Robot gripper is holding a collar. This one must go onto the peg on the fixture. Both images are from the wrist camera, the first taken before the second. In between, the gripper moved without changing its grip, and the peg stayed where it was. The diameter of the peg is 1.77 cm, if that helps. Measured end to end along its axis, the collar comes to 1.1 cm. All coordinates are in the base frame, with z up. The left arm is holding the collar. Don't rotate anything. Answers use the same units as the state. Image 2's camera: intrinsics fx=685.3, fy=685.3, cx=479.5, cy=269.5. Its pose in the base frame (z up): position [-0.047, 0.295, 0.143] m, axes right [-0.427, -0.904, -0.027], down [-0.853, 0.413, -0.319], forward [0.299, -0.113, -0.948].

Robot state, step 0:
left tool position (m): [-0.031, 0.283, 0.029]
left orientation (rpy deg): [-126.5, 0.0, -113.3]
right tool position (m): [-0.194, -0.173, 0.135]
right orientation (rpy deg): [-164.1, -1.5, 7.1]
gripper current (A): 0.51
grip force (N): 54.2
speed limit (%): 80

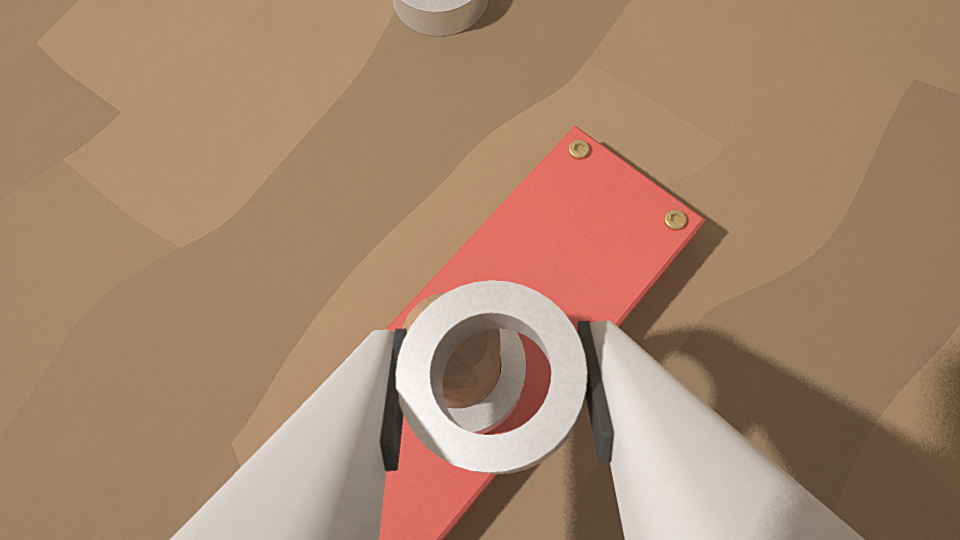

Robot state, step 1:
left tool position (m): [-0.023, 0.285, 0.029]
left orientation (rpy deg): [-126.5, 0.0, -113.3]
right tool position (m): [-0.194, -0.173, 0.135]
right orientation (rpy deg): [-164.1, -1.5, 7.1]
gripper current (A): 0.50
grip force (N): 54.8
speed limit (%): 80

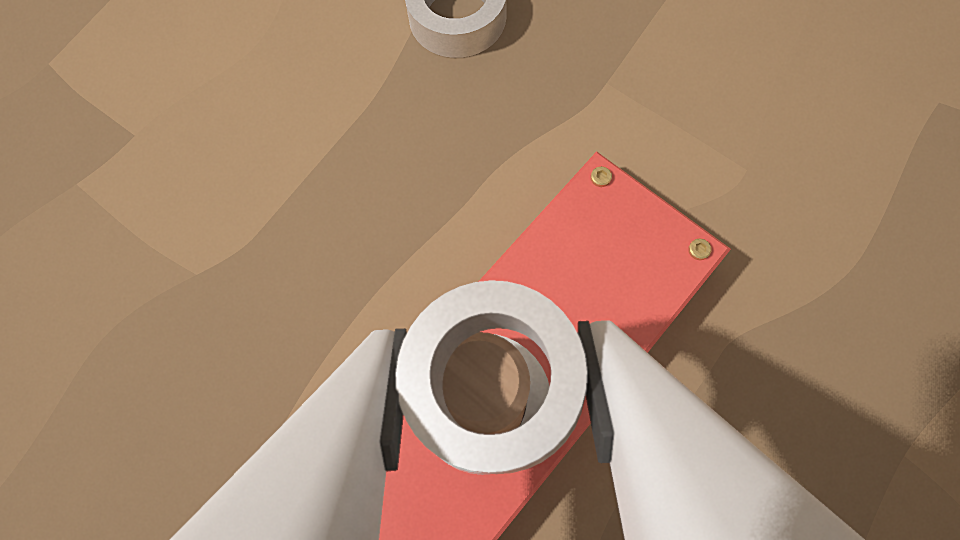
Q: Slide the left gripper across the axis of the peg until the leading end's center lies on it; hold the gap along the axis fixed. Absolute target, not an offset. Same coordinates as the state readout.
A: [-0.020, 0.287, 0.029]
